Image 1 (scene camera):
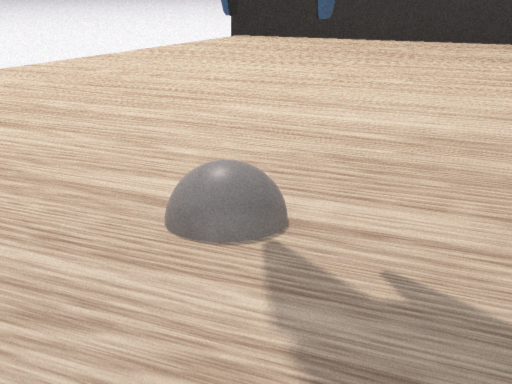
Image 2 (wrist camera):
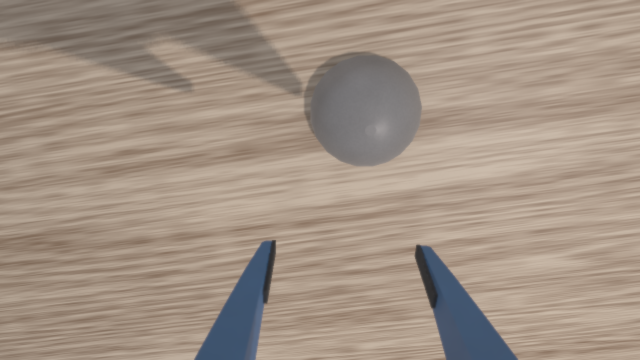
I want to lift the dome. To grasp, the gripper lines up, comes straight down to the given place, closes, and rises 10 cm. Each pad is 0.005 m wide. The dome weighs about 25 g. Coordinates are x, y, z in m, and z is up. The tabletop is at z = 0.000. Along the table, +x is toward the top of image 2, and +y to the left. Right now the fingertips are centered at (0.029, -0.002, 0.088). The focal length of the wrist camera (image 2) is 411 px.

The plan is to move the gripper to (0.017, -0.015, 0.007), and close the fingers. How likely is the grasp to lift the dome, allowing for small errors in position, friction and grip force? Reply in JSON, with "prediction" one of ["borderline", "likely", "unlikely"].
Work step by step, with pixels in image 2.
Open fingertips: (318, 171) and (406, 174)
Their height above the table: 0.007 m
Way in: clear.
Between the pads: nothing. They close 0.002 m to the side of it.
Answer: {"prediction": "unlikely"}

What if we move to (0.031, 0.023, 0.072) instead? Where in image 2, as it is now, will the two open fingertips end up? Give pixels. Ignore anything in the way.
(208, 215) and (334, 218)
